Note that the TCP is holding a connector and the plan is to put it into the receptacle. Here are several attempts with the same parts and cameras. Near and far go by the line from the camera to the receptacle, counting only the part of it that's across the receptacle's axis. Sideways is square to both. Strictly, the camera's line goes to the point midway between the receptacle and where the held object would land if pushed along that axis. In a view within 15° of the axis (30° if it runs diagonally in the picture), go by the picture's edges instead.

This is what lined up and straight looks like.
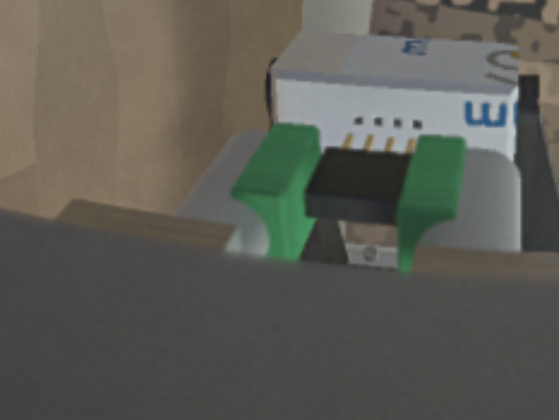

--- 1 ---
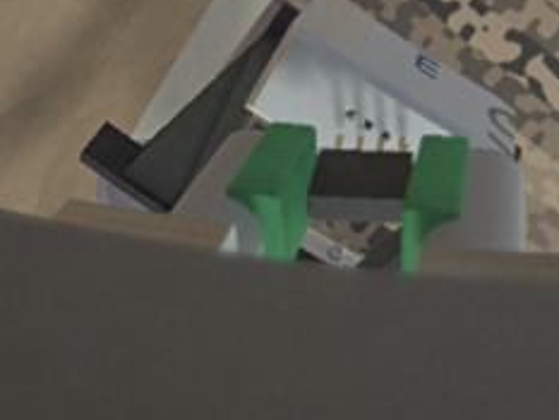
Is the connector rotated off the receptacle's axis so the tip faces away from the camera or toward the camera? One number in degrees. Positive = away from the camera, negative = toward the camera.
2.9

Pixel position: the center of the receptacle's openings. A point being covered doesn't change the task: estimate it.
(376, 130)

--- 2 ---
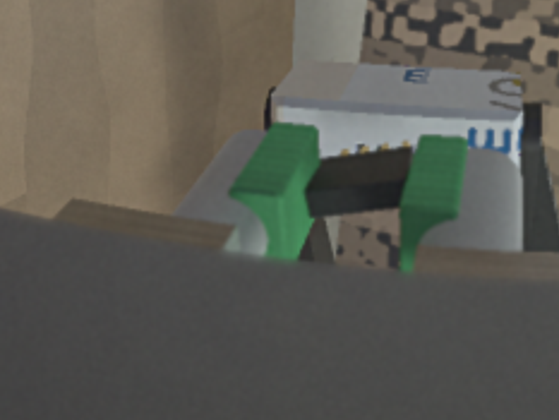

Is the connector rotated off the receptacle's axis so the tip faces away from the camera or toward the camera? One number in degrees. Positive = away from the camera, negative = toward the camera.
5.5

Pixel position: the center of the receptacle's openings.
(389, 150)

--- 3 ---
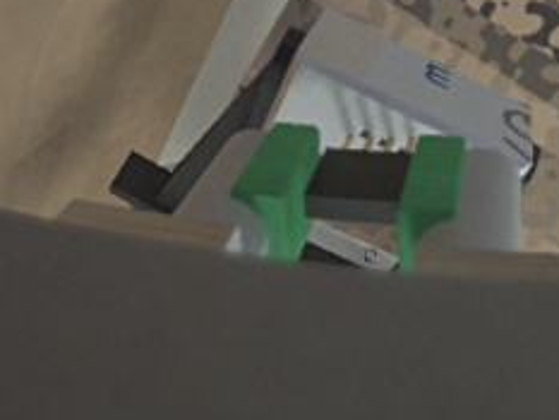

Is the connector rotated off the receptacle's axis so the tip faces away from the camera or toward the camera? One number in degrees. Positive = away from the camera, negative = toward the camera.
2.4

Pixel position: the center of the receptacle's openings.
(392, 147)

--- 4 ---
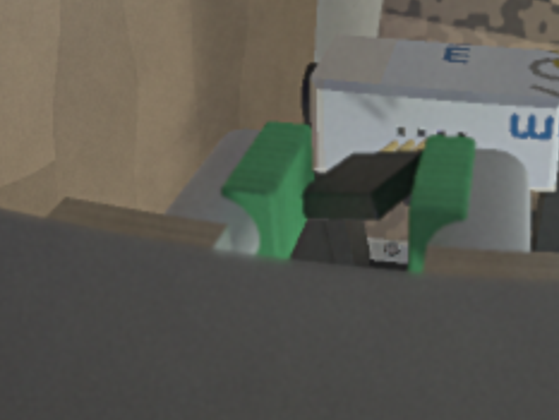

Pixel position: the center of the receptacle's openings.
(430, 134)

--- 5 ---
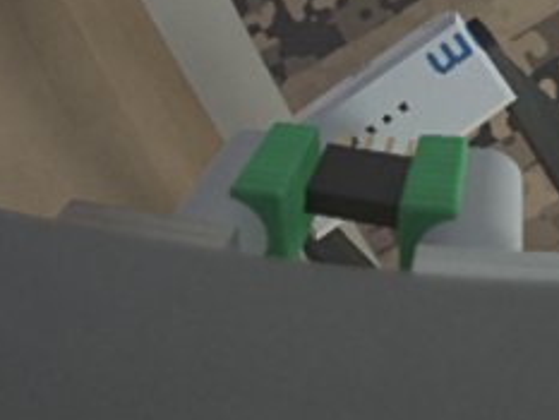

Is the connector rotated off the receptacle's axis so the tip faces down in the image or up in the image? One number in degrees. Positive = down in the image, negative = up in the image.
-17.4

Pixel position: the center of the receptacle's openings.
(378, 124)

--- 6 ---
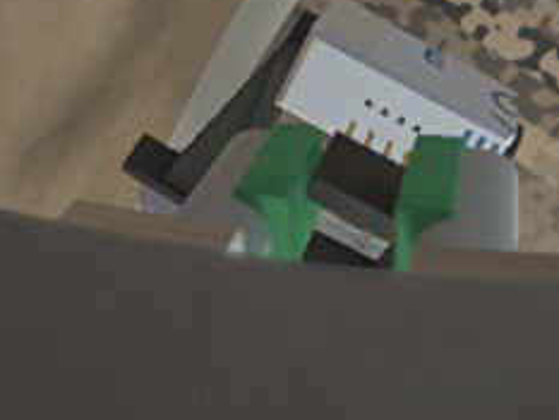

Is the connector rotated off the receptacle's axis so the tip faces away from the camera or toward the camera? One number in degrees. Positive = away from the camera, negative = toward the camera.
0.0

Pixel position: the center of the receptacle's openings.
(392, 116)

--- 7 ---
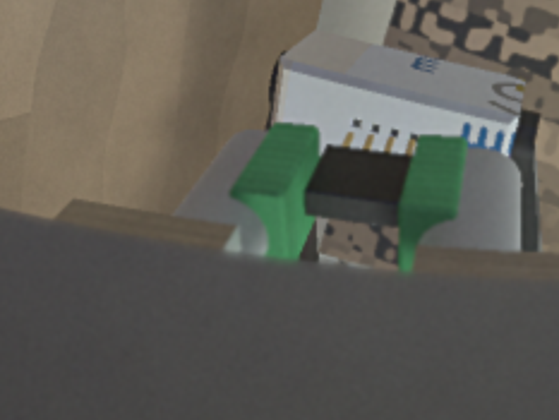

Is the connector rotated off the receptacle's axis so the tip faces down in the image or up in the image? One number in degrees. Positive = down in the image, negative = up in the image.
-4.6

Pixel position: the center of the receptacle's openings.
(384, 130)
